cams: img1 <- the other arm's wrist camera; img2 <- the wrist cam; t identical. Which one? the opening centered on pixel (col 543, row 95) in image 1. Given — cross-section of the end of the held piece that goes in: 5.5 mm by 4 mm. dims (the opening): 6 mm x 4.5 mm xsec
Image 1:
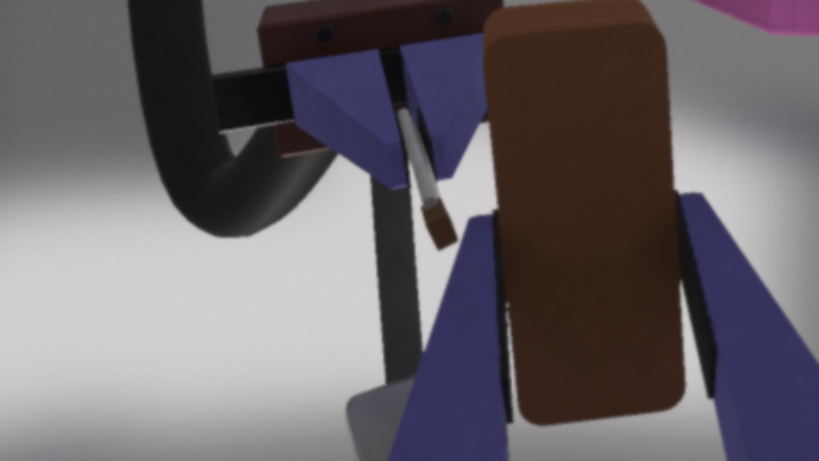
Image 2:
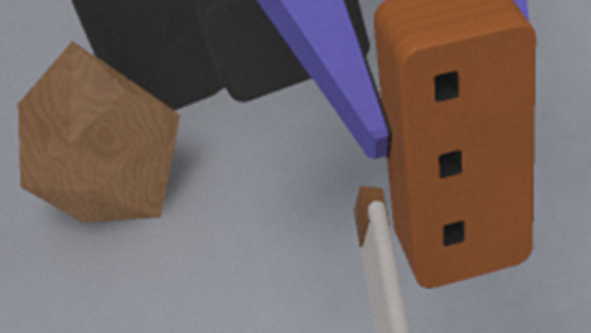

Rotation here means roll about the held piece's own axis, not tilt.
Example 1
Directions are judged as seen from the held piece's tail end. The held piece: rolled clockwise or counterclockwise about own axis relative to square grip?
Clockwise
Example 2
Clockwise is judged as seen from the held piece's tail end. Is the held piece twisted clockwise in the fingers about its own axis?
Yes
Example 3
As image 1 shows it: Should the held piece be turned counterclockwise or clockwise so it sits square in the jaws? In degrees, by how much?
Clockwise, 17°
